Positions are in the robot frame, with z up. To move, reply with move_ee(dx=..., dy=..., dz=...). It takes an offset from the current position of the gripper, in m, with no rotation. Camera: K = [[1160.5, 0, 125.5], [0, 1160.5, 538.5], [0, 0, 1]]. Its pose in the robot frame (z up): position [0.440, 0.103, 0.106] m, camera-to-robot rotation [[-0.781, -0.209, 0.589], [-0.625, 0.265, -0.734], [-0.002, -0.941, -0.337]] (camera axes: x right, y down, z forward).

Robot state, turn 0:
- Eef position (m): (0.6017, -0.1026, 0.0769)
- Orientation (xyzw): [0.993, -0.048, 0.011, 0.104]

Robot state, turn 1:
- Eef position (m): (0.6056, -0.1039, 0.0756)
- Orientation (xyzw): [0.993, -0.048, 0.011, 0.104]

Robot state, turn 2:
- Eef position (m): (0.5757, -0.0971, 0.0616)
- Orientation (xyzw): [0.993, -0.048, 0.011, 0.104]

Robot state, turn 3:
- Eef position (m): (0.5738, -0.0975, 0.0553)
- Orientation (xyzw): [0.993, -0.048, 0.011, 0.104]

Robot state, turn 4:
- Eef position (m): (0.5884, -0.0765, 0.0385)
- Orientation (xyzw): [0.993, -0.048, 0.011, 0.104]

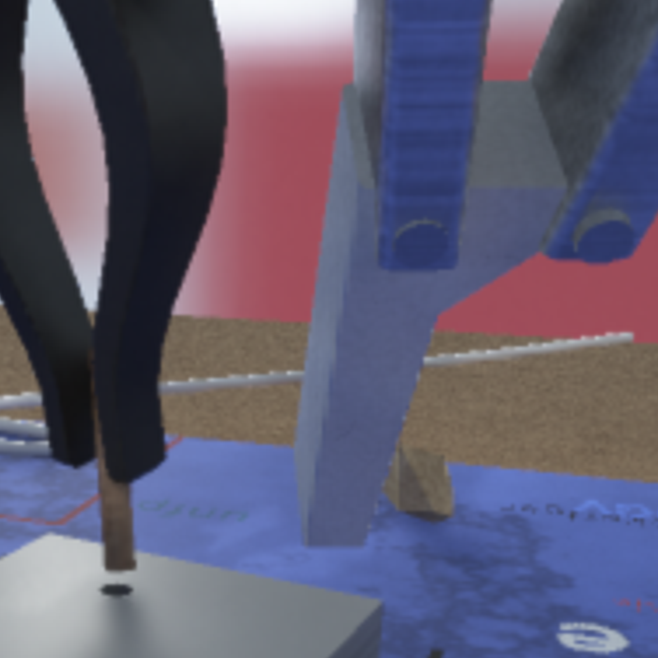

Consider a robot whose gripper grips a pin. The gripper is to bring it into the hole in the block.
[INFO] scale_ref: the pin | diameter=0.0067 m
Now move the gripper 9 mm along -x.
move_ee(dx=-0.0090, dy=0.0000, dz=0.0000)
